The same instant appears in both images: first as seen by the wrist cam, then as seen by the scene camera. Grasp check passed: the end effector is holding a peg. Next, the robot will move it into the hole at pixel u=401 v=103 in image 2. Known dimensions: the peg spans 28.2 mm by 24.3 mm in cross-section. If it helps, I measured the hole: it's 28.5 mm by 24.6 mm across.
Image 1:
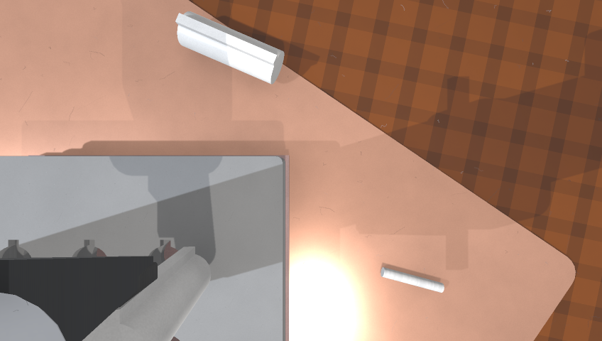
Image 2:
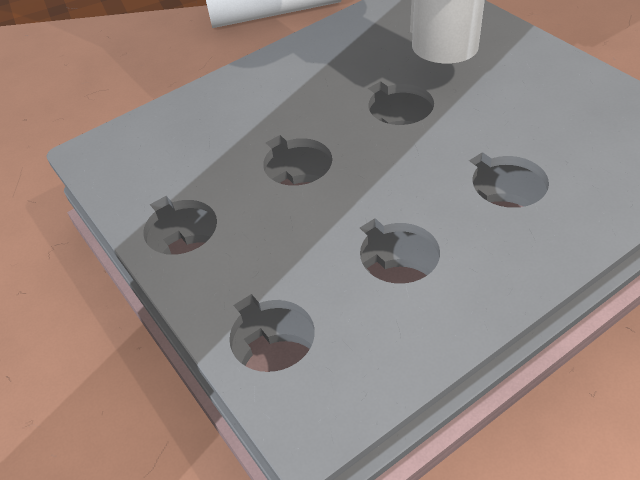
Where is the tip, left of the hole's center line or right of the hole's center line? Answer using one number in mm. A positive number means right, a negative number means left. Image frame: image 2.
+15.8

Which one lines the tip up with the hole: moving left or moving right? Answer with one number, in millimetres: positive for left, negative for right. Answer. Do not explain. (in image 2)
+15.8

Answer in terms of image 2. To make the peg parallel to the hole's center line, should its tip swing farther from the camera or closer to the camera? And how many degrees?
3° farther

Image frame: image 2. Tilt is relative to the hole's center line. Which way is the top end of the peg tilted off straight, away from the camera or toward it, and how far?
Away from the camera, 3 degrees

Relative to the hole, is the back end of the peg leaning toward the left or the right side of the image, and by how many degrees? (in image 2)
Toward the right side, 2 degrees

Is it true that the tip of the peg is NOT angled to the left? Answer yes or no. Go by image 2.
no

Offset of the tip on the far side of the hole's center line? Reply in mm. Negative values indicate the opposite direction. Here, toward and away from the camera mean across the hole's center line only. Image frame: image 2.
+14.5

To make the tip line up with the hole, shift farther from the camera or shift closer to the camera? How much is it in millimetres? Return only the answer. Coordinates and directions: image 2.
14.5 mm closer
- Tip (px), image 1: (189, 274)
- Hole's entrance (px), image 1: (165, 265)
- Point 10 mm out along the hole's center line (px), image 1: (156, 271)
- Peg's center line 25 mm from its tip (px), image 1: (171, 294)
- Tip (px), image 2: (445, 45)
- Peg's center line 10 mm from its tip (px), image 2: (447, 20)
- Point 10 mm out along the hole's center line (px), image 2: (401, 81)
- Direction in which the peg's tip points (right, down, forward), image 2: [0.04, 0.70, 0.71]
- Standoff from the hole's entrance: 15.3 mm
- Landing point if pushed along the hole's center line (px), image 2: (443, 80)
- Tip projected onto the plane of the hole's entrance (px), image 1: (199, 265)

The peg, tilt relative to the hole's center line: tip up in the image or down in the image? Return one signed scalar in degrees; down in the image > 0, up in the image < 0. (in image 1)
+1

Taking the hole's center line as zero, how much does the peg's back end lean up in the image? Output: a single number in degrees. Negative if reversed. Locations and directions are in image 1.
+1
